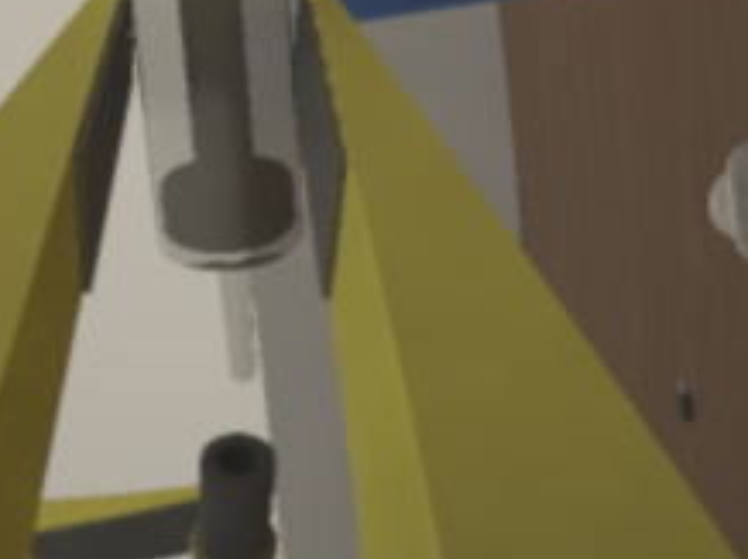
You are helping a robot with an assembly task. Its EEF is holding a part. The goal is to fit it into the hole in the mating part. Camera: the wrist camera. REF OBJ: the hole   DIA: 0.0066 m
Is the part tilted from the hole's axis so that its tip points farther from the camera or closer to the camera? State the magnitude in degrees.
closer, 7°
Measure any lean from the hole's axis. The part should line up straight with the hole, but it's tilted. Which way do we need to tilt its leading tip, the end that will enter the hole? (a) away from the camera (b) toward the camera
a
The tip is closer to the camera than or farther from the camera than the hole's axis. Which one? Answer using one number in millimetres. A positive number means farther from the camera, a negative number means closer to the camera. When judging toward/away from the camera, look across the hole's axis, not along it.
4.0
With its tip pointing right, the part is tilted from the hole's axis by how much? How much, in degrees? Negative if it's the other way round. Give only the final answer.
6
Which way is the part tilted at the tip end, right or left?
Right
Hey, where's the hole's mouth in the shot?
(238, 459)
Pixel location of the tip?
(243, 374)
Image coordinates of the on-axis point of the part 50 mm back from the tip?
(214, 50)
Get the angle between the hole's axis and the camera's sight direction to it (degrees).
40°
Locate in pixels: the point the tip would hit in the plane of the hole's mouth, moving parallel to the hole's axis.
(240, 440)
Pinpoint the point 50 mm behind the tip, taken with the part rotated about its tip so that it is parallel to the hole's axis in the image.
(252, 67)
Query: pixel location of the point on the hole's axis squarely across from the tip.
(241, 394)
